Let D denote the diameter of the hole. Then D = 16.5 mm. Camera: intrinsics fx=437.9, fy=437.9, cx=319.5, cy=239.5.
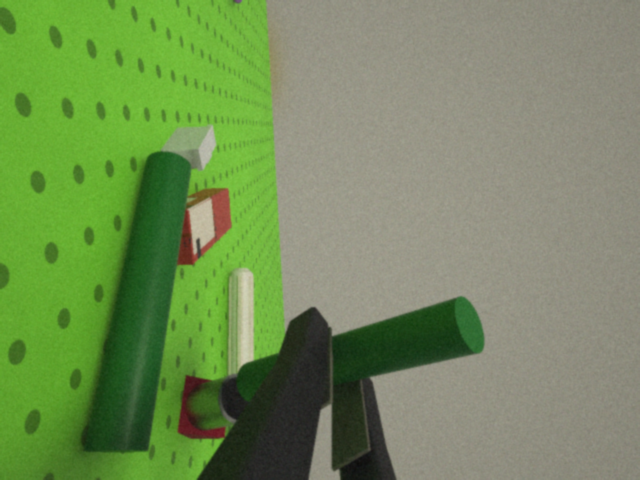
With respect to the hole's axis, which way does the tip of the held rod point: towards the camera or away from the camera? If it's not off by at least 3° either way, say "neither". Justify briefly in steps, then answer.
Tip at [252, 381]
50 mm back along its center line: [351, 355]
If it were straight, that would be at [350, 353]
The difference has a component of 0.9 px away from the camera
At about 1.94 px/mm, that's 0.9 / 1.94 = 0.5 mm
Its rear end leans asin(0.5 / 50) = 1° that way, so its tip points towards the camera
Answer: neither
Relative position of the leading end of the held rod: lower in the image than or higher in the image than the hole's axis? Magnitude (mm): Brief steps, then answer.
Tip at [252, 381], hole at [238, 397]
Gap along the axis ≈ 11.1 mm
Pushed straight in, it lands at [235, 386]
Its miss has a component of 11.6 px up in the image
Scale that way ≈ 2.6 px/mm
Offset = 11.6 / 2.6 = 4.5 mm
Answer: 4.5 mm higher
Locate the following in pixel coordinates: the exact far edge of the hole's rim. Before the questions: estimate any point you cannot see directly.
[254, 393]
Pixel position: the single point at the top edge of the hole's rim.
[234, 377]
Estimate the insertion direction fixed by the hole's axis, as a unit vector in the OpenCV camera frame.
[-0.71, 0.37, 0.59]
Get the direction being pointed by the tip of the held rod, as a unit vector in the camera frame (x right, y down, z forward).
[-0.72, 0.36, 0.59]
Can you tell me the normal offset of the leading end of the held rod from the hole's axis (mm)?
4.5
